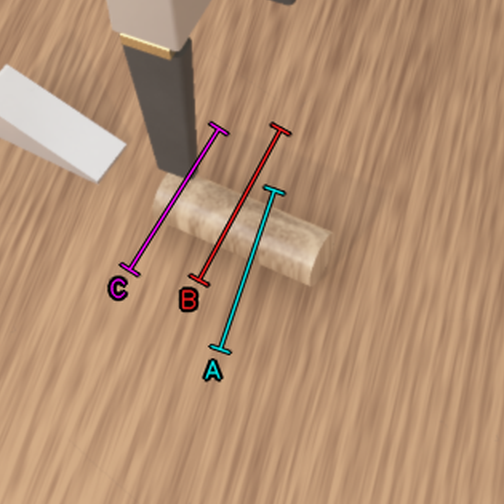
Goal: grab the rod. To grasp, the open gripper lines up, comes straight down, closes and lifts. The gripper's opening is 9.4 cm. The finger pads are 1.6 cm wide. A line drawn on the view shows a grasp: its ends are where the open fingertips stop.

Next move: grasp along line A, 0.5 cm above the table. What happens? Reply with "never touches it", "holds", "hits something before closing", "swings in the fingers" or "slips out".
holds
